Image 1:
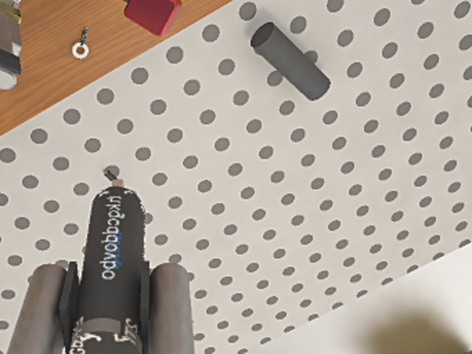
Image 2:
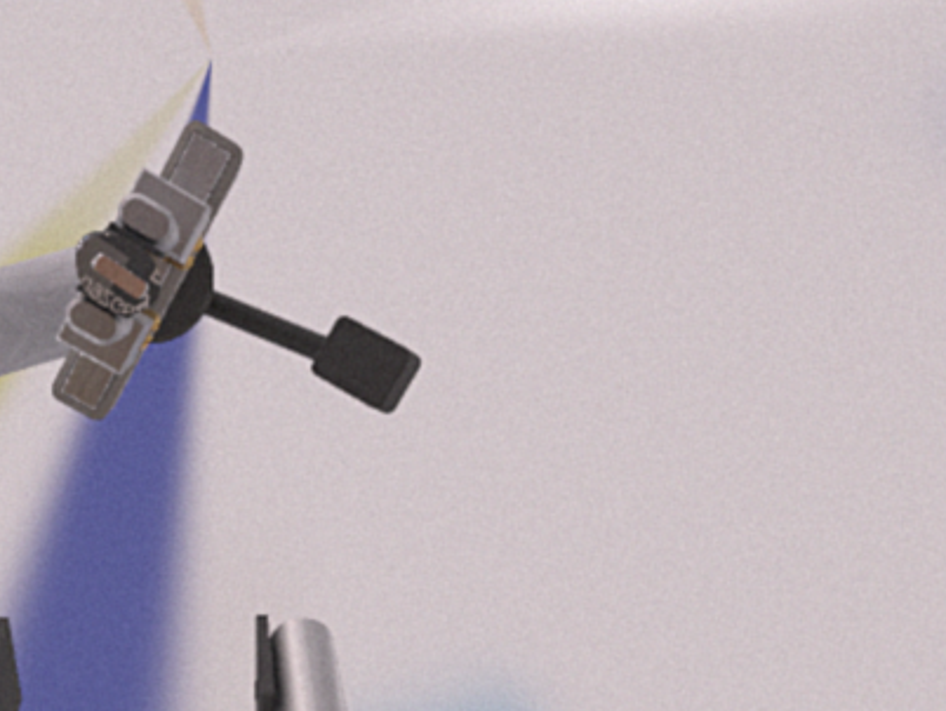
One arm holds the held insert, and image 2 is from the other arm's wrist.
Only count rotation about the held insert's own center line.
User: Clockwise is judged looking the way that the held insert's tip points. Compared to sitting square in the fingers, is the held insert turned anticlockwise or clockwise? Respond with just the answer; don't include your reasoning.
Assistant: anticlockwise

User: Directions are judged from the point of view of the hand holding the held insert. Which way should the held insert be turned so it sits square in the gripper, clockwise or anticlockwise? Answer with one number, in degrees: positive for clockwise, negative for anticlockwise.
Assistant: 4

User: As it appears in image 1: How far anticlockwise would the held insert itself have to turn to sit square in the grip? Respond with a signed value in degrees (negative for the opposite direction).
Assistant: -4
